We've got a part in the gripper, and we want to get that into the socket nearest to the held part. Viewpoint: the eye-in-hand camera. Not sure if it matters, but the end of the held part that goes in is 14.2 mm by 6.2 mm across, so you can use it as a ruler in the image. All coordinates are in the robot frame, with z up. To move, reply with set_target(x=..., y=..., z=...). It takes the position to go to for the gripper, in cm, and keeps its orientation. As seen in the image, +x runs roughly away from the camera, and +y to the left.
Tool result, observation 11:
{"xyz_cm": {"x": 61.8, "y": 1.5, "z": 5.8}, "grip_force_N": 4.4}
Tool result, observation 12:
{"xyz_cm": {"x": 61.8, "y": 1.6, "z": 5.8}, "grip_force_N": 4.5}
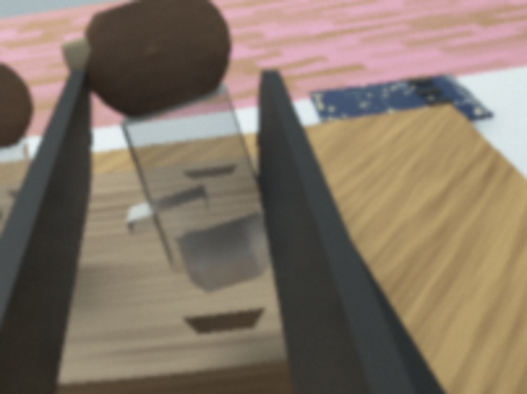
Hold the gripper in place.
set_target(x=61.8, y=1.6, z=5.8)
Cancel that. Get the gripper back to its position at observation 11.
set_target(x=61.8, y=1.5, z=5.8)
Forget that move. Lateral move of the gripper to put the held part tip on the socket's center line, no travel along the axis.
set_target(x=62.2, y=1.8, z=5.8)
